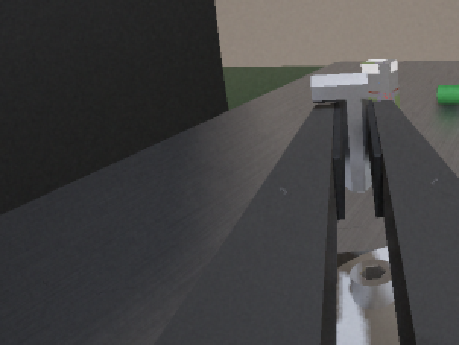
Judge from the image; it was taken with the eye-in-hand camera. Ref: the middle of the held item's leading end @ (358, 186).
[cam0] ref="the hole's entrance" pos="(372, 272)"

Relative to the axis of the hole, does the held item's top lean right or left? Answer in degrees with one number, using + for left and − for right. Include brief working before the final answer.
Leading end at (358, 186)
30 mm back along its center line: (353, 97)
If it were straight, that would be at (350, 94)
The difference has a component of 2.6 px right
At about 3.47 px/mm, that's 2.6 / 3.47 = 0.7 mm
Its top leans asin(0.7 / 30) = 1° that way, so its leading end points left
=> -1
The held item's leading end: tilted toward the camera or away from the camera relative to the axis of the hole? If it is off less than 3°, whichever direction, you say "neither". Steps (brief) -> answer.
If it were straight, the held item would be seen about 64° from end-on
It's seen about 58° from end-on
Its top leans 64 - 58 = 6° toward the camera, so its leading end points away from the camera
=> Away
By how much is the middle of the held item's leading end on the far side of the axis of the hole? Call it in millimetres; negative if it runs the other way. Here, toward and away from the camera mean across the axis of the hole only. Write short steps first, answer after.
Leading end at (358, 186), hole at (372, 272)
Gap along the axis ≈ 39.8 mm
Pushed straight in, it lands at (367, 286)
Its miss has a component of 13.8 px toward the camera
Scale that way ≈ 1.65 px/mm
Offset = 13.8 / 1.65 = 8.4 mm
=> -8.4
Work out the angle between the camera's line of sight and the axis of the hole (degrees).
53°
